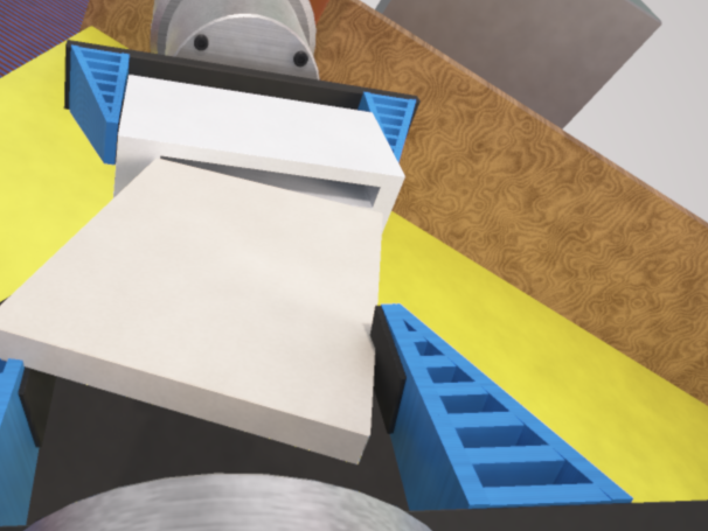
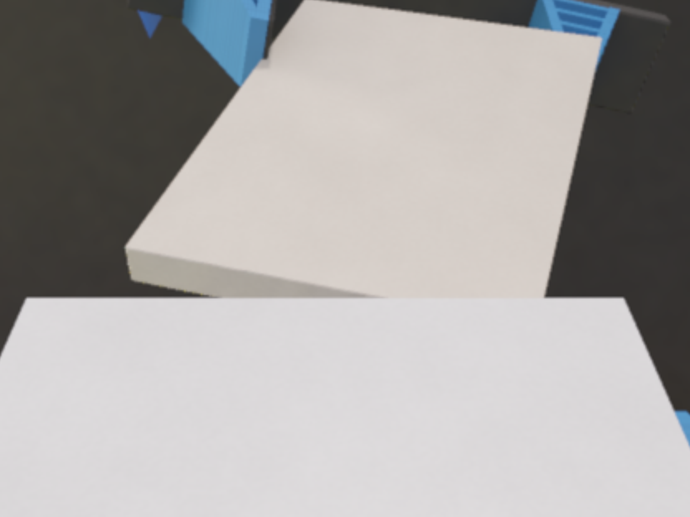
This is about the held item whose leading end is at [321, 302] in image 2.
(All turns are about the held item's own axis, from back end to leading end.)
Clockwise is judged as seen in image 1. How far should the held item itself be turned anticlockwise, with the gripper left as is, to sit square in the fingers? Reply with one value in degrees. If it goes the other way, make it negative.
+12

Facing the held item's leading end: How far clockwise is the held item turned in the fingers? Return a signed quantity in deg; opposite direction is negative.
-12

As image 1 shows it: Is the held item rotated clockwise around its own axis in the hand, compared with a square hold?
yes

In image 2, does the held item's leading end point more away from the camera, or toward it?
toward
